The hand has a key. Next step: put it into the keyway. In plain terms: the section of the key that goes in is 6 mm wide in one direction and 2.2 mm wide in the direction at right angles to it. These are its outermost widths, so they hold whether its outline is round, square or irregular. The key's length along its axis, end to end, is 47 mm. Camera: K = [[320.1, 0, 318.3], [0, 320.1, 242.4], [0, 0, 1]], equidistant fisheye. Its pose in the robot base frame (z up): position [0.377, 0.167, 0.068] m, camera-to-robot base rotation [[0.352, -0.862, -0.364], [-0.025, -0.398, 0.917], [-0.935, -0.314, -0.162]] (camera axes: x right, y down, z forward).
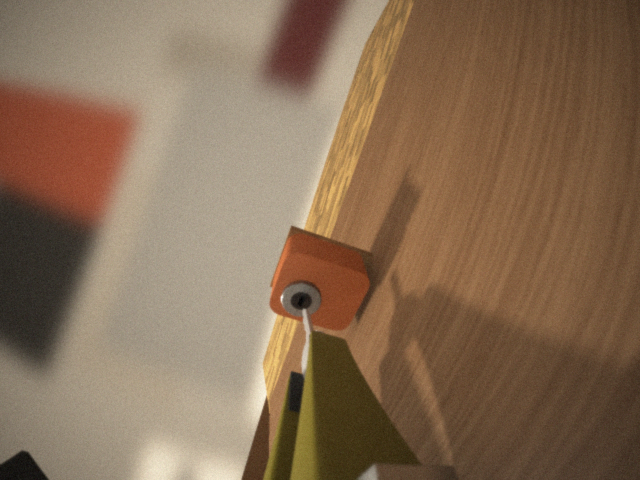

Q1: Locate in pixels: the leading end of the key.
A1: (304, 310)
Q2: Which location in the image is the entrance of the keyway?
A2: (301, 301)
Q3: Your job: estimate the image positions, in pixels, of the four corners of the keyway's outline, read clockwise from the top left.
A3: (300, 295), (305, 297), (301, 306), (296, 305)
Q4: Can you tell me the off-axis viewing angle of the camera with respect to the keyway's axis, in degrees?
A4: 34°
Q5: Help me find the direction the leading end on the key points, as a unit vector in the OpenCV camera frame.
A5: [-0.16, -0.45, 0.88]
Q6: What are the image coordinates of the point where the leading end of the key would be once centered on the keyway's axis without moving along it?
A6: (301, 307)
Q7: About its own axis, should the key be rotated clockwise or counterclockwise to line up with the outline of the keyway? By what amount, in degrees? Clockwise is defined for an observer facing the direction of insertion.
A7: Counterclockwise, 1°
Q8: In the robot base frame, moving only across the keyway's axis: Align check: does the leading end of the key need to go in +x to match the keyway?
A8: Yes
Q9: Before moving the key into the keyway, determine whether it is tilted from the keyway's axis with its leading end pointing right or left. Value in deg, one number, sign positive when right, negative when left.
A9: -8
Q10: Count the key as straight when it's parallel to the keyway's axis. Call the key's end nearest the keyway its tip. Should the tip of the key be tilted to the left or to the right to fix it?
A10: The tip should be tilted to the right.
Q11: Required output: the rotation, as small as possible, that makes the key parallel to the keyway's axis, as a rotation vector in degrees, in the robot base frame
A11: [-9, 0, 1]
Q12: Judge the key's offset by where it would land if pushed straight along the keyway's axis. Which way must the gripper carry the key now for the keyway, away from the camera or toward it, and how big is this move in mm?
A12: Toward the camera, 2.0 mm.
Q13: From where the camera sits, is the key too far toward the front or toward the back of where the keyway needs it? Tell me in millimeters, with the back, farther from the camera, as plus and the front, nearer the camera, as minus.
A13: +2.0 mm
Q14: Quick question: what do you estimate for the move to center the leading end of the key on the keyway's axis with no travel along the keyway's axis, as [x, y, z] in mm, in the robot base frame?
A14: [1.3, 0.0, 2.5]
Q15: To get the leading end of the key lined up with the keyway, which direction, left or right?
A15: Left
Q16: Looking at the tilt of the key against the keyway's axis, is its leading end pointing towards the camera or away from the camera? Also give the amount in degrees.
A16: Towards, 4°
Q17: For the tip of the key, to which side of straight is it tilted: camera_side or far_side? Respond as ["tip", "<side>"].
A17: ["tip", "camera_side"]
